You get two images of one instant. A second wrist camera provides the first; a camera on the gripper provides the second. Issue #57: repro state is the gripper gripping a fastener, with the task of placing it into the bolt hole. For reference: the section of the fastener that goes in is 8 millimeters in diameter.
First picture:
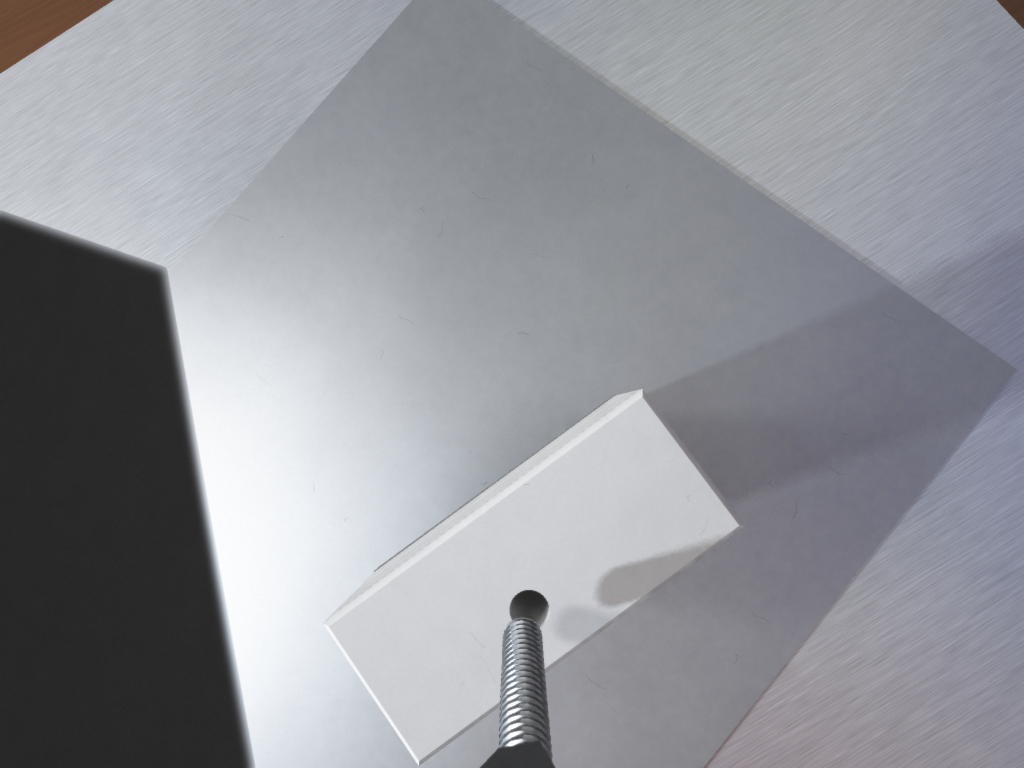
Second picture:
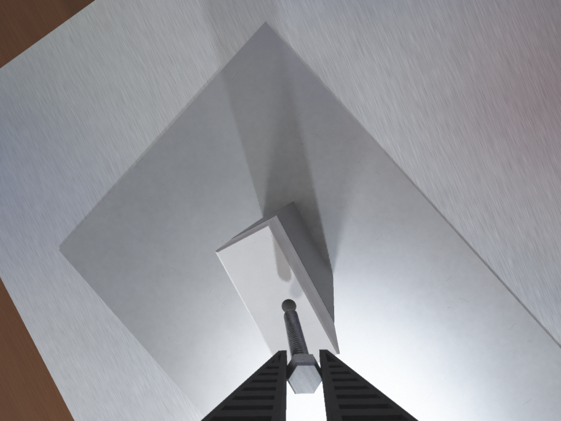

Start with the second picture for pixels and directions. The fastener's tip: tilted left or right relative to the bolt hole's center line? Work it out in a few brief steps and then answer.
Tip at [290, 315]
50 mm back along its center line: [303, 373]
If it were straight, that would be at [283, 374]
The difference has a component of 20.5 px right
At about 2.63 px/mm, that's 20.5 / 2.63 = 7.8 mm
Its back end leans asin(7.8 / 50) = 9° that way, so its tip points left
Answer: Left
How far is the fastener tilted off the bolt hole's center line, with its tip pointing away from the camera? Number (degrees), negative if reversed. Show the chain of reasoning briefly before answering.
Tip at [290, 315]
50 mm back along its center line: [303, 373]
If it were straight, that would be at [283, 374]
The difference has a component of 3.4 px towards the camera
At about 2.45 px/mm, that's 3.4 / 2.45 = 1.4 mm
Its back end leans asin(1.4 / 50) = 2° that way, so its tip points away from the camera
Answer: 2
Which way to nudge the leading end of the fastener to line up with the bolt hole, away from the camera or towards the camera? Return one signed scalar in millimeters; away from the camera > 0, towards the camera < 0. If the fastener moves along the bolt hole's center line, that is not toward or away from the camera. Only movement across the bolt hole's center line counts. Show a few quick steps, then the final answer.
The second picture: tip at [290, 315], bolt hole at [288, 306]
The first picture: tip at [522, 635], bolt hole at [529, 610]
Let g be the gap along the axis, d the offset away from the second picture's camera, and s the offset to the right in the second picture
s ≈ 1.8 mm
In the second picture it looks 4.7 mm out along the axis: 0.4 g + 0.92 d - 0.01 s = 4.7
In the first picture it looks -1.3 mm across the axis (right is positive): -1.0 d + 0.03 s = -1.3
Solving: g = 8.7 mm, d = 1.4 mm
Answer: -1.4
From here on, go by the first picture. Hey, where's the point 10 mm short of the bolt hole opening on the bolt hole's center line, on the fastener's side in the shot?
[529, 628]
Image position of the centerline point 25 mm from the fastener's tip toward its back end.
[524, 728]
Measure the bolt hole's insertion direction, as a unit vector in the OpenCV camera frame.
[0.04, 0.06, 1.00]
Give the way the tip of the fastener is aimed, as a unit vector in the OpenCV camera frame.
[0.01, -0.10, 1.00]
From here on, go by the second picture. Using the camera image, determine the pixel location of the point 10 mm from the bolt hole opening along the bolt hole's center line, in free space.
[287, 313]
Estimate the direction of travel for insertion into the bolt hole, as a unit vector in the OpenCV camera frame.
[0.09, -0.09, 0.99]
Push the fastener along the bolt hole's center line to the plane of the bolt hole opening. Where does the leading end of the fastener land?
[291, 308]
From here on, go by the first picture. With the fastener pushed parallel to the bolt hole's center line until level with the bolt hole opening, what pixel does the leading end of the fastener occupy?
[523, 618]
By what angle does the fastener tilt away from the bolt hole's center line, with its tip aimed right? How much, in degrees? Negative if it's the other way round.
-2
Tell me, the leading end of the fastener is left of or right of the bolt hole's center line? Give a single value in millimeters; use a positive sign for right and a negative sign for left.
-1.3
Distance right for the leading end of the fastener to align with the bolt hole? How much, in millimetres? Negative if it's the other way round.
1.3
